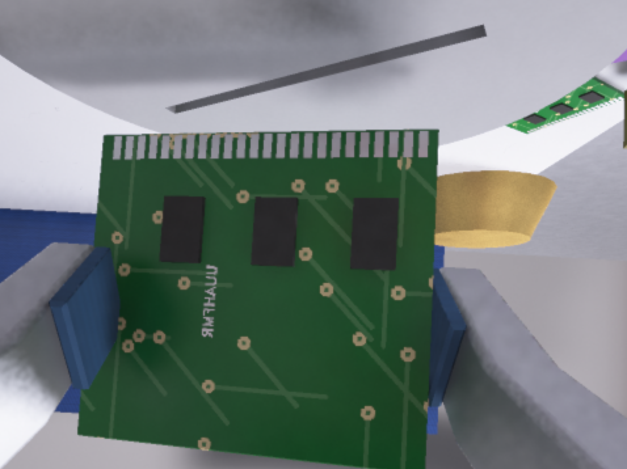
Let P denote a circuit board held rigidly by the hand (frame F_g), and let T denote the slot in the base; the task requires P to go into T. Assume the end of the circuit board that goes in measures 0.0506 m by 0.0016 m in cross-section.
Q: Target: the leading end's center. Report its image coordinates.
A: (261, 133)
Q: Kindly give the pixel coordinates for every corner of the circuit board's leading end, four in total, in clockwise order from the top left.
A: (106, 134), (434, 128), (433, 133), (112, 138)
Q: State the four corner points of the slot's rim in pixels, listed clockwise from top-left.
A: (164, 107), (483, 24), (487, 36), (175, 113)
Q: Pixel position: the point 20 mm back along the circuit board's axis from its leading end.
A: (252, 267)
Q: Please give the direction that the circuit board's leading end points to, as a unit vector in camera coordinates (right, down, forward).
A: [0.06, -1.00, 0.06]
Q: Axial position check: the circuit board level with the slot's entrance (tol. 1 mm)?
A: no
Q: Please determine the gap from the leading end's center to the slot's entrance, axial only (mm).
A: 7.5
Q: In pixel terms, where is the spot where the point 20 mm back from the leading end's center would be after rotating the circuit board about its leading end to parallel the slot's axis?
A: (252, 267)
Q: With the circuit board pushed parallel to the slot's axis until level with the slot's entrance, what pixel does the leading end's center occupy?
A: (264, 84)
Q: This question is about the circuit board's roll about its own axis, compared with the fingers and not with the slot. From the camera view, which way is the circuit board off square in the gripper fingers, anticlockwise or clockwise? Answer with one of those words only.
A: anticlockwise
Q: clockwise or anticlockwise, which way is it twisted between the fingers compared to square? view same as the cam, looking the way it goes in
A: anticlockwise
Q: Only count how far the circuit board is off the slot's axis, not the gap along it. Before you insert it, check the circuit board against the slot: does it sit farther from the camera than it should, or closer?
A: Farther
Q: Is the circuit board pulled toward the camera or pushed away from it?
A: pushed
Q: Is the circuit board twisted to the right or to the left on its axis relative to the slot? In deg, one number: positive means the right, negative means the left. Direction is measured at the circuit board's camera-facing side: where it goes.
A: 20
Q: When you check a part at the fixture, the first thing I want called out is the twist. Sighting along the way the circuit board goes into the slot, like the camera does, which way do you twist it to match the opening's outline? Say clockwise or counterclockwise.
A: counterclockwise
